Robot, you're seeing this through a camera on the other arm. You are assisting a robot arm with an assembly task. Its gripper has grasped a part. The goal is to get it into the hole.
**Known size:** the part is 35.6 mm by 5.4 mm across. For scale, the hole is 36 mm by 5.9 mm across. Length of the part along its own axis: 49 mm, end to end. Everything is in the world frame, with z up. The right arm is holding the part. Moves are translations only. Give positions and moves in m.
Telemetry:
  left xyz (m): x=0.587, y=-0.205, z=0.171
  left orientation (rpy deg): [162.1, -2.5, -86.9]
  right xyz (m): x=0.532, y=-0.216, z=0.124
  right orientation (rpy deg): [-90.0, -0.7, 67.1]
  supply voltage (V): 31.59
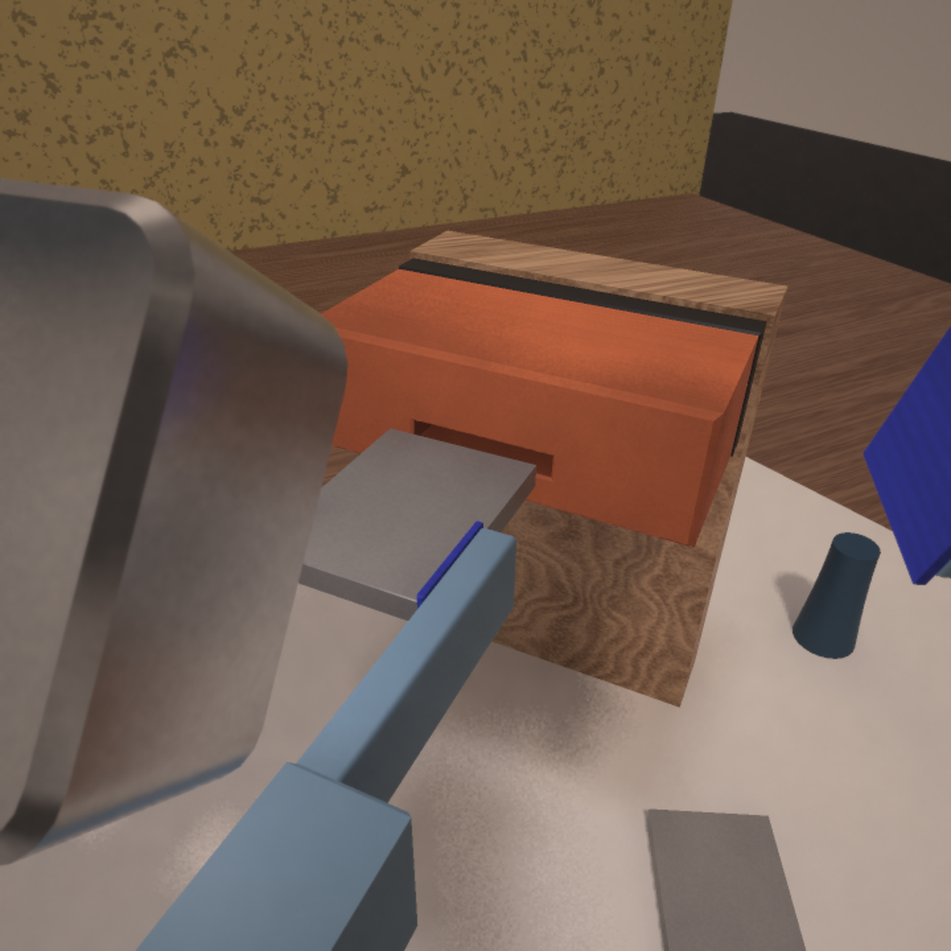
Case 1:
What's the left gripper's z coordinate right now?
0.171

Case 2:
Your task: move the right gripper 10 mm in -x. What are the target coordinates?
x=0.522, y=-0.216, z=0.124
